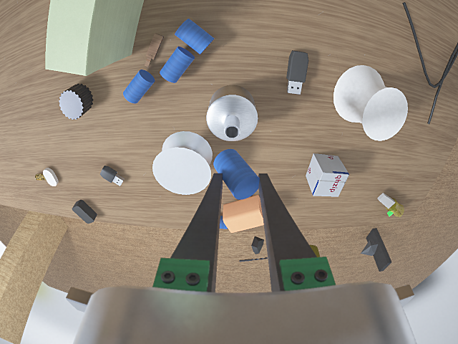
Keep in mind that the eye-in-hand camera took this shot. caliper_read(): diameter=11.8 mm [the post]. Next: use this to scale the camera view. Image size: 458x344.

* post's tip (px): (232, 132)
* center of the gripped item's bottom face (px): (226, 160)
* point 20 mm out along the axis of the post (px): (231, 146)
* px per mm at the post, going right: 1.4
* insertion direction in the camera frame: [0.01, -0.62, 0.78]
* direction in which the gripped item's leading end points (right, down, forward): [-0.45, -0.61, 0.65]
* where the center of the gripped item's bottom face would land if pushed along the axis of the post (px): (227, 138)
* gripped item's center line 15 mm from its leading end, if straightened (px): (225, 175)
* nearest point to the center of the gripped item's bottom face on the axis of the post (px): (231, 153)

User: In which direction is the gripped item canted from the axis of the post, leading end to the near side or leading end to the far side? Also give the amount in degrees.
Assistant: 5° to the near side

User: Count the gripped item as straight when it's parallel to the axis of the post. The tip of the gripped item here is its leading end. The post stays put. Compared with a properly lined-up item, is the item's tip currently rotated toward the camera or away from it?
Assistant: The tip is rotated 5° toward the camera.

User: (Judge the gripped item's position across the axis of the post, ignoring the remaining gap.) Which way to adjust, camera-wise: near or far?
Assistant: Near.

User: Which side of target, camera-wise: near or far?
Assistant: Far.
